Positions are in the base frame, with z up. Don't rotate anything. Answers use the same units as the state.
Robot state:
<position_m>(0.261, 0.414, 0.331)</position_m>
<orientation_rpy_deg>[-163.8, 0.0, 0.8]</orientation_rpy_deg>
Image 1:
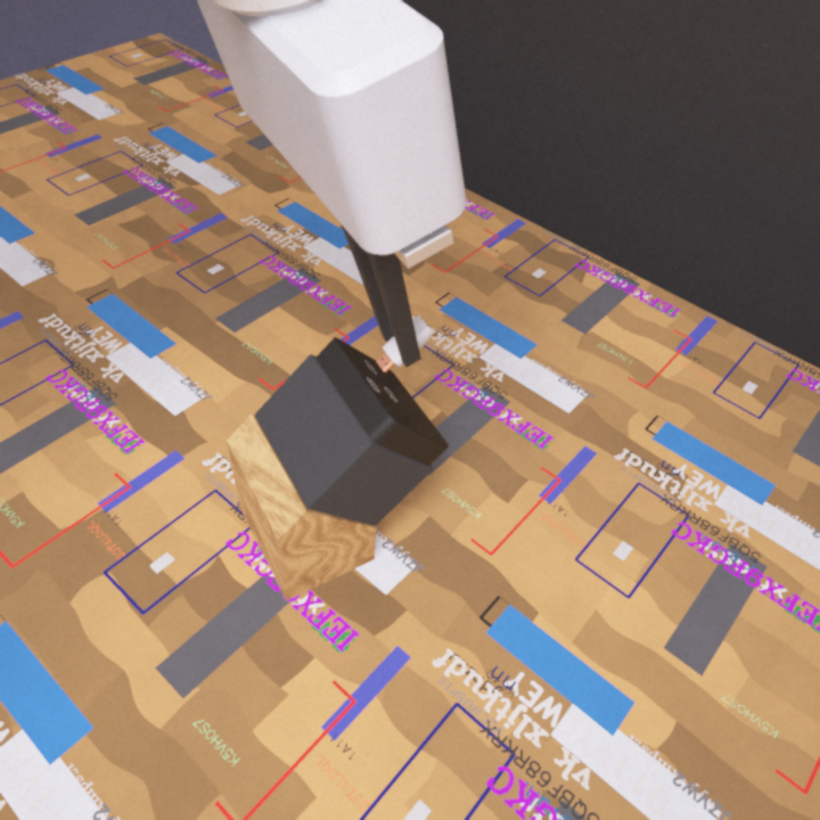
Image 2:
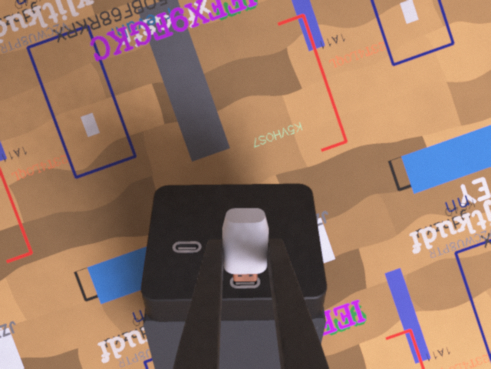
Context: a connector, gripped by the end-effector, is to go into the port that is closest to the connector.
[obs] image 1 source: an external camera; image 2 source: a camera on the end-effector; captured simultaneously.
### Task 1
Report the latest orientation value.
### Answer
[-163.8, 0.0, 0.8]
